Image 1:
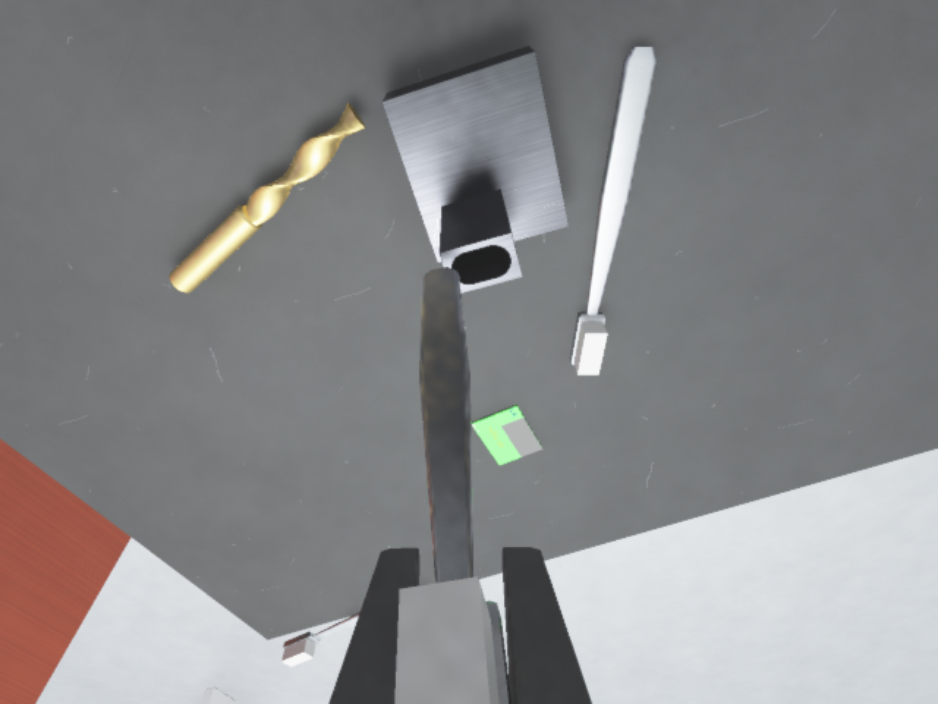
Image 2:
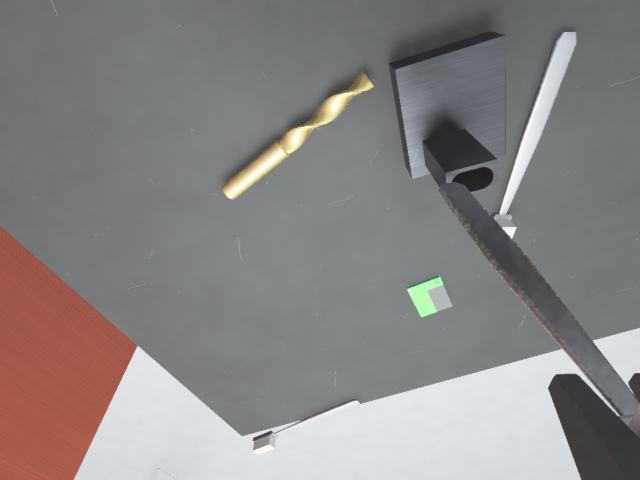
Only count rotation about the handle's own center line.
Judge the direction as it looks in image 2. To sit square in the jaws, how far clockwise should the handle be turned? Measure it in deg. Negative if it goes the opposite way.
10

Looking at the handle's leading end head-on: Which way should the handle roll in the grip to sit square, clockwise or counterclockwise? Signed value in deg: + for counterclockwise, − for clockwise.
10
